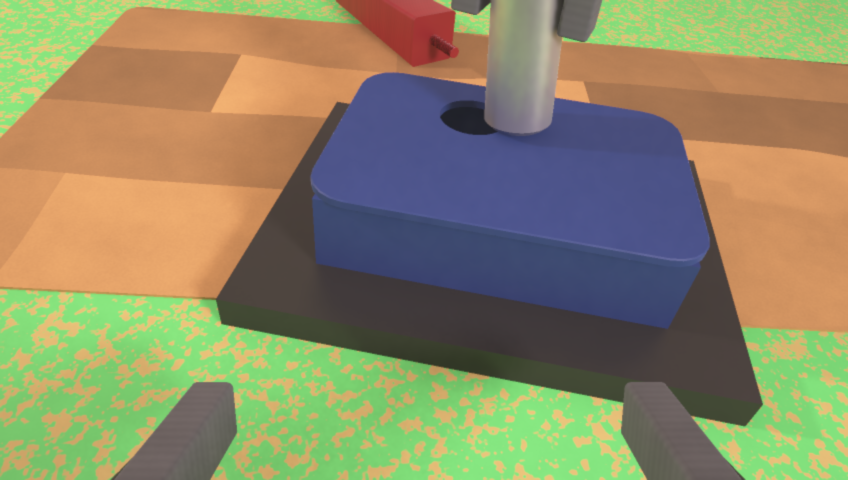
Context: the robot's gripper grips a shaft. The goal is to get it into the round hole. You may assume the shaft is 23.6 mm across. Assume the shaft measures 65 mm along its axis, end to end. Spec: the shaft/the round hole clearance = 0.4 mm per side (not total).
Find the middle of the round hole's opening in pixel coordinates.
[473, 117]

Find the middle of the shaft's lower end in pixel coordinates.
[517, 123]

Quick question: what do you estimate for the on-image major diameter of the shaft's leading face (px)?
55 px

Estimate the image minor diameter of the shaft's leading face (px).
24 px

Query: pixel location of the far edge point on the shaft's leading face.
[518, 111]

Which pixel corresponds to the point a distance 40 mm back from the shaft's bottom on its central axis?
[528, 6]

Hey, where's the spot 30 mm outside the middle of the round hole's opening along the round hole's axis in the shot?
[485, 35]

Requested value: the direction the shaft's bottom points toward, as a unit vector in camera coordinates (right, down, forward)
[0.00, 0.80, 0.61]

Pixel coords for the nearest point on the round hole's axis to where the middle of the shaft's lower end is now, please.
[473, 113]

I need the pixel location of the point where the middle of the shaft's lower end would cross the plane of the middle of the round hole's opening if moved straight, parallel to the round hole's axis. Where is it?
[516, 126]

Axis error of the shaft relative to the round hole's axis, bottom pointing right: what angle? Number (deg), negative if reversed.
6

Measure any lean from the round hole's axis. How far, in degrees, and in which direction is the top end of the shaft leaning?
6° to the left

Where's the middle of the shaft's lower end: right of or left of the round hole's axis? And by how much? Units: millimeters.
Right, 15.9 mm

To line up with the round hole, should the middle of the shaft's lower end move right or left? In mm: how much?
Left, 15.9 mm

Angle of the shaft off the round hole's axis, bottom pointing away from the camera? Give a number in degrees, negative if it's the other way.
-4

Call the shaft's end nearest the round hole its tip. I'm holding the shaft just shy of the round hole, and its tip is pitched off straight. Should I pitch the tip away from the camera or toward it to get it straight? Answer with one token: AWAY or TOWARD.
AWAY
